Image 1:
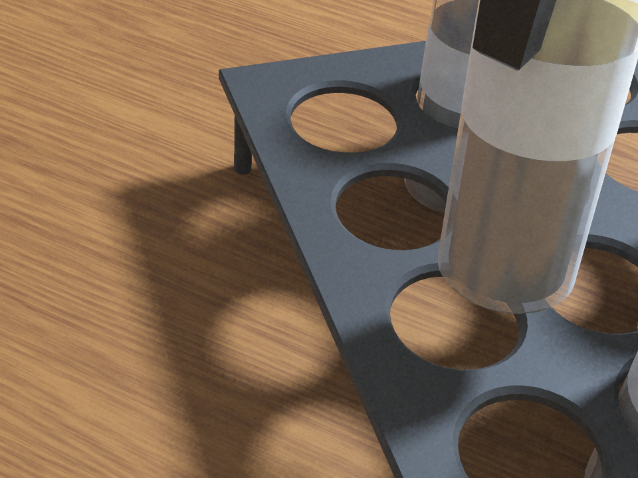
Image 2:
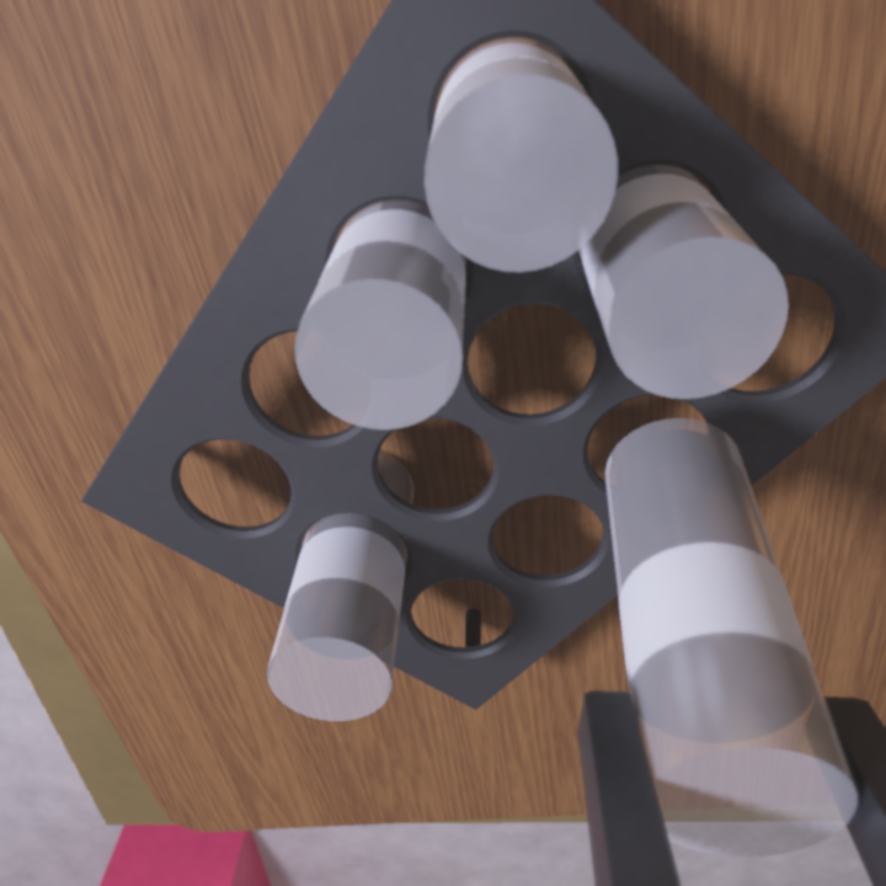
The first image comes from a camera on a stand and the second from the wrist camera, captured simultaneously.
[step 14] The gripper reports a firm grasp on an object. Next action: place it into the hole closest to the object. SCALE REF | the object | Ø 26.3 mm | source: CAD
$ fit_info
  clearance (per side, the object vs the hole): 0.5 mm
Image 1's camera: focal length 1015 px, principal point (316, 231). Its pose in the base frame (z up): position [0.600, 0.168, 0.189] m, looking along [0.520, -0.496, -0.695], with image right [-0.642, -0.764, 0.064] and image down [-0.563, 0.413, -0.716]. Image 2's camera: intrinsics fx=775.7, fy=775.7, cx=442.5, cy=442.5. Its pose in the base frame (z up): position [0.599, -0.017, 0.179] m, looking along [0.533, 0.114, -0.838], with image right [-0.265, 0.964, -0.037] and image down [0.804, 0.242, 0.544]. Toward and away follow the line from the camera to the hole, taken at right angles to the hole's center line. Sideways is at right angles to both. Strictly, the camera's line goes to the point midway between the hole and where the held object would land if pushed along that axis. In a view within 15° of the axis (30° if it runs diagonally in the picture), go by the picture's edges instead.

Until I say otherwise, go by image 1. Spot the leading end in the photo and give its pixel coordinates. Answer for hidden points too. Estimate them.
(505, 270)
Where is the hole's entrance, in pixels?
(456, 313)
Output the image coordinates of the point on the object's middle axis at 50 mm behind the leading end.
(555, 38)
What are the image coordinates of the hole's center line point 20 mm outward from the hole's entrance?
(472, 245)
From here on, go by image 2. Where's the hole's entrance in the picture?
(649, 450)
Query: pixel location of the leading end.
(671, 469)
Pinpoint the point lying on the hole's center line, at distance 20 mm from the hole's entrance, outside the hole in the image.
(667, 504)
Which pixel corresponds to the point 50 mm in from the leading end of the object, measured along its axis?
(718, 676)
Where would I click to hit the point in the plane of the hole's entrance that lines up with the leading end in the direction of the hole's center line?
(654, 422)
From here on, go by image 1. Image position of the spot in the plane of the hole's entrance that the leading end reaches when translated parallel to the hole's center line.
(488, 331)
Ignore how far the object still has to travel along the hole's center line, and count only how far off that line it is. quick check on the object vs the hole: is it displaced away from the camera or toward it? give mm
toward the camera, 2.3 mm
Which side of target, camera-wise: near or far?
Near.
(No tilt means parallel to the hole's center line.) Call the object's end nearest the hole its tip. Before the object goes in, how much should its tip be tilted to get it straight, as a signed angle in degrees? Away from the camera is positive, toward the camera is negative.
+4°
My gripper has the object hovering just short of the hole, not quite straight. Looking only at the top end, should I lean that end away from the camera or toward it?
Toward the camera.
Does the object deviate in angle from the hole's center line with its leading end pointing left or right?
right
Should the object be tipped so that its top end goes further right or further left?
right
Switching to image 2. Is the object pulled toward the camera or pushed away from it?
pulled
